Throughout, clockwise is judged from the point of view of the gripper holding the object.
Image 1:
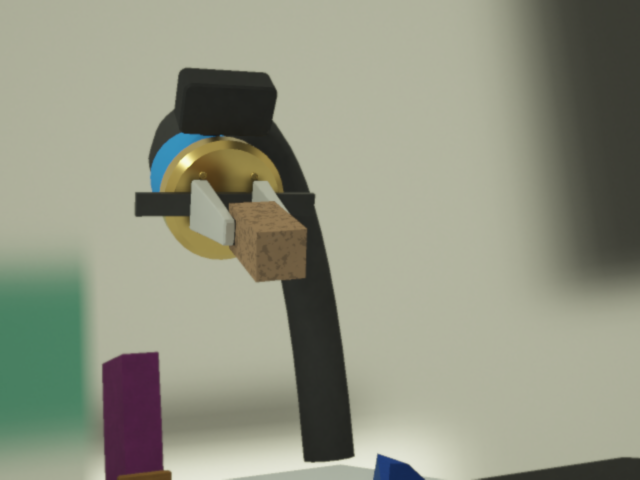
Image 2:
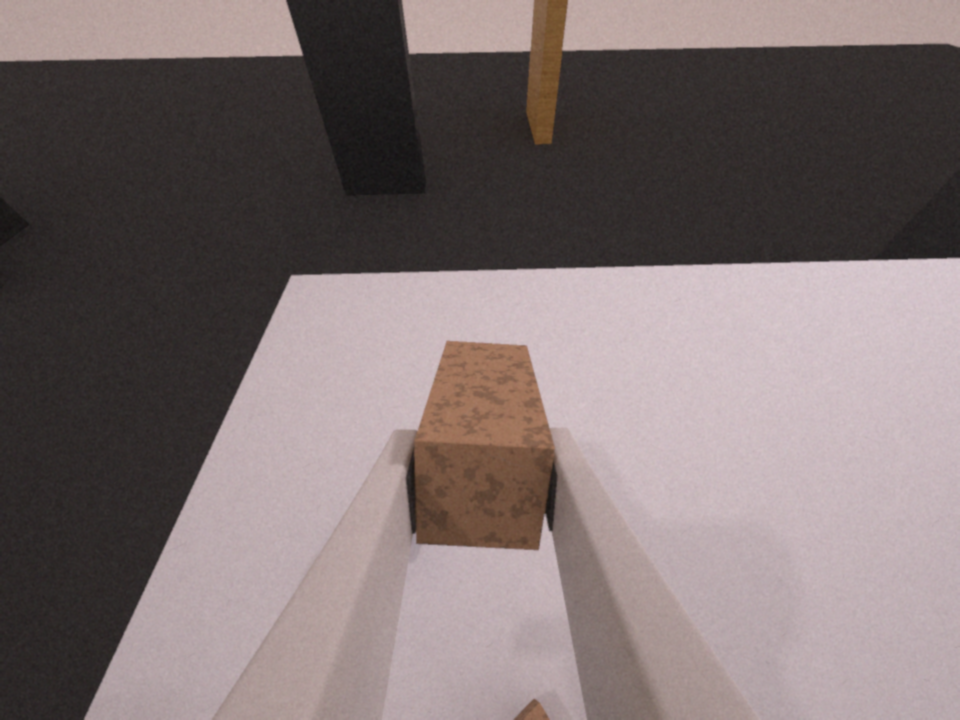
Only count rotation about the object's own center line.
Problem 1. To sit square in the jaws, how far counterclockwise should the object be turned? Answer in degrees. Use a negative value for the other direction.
4
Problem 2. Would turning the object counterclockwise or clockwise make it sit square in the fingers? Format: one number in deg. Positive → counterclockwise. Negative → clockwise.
4
